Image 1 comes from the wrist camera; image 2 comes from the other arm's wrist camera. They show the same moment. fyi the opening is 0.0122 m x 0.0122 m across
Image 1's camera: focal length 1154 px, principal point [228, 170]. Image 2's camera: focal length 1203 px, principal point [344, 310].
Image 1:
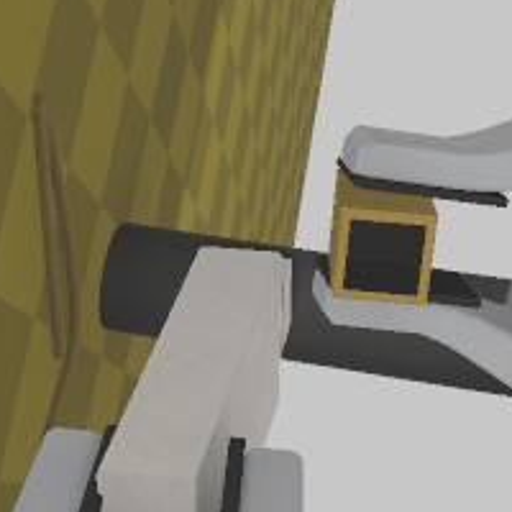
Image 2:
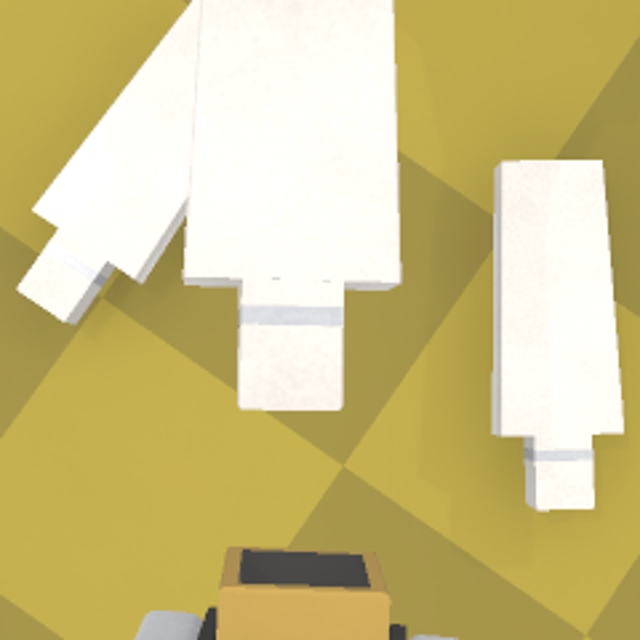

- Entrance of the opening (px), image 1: [384, 257]
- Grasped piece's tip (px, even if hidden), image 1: [255, 288]
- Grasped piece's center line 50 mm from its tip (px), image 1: [184, 467]
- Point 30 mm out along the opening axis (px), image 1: [399, 336]
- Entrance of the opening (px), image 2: [303, 568]
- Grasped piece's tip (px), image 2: [287, 409]
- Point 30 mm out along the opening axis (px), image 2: [320, 256]
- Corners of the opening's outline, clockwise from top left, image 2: [242, 549], [362, 554], [371, 588], [237, 583]
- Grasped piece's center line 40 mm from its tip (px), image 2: [294, 58]
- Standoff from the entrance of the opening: 12.5 mm
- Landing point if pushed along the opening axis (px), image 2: [281, 519]
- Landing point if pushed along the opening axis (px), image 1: [258, 258]

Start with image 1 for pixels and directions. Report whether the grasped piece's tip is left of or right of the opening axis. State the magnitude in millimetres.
Left, 20.2 mm

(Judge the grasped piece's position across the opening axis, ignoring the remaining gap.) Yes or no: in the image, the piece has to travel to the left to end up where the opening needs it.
No

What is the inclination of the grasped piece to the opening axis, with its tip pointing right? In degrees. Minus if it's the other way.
6.8

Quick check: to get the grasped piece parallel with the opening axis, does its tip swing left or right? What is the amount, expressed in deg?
Left, 6.8°

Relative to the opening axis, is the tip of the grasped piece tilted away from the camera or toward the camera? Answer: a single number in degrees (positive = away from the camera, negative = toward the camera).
-0.9

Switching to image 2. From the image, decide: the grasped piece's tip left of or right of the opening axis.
Left

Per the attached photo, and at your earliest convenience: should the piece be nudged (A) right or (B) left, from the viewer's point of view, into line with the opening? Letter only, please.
A
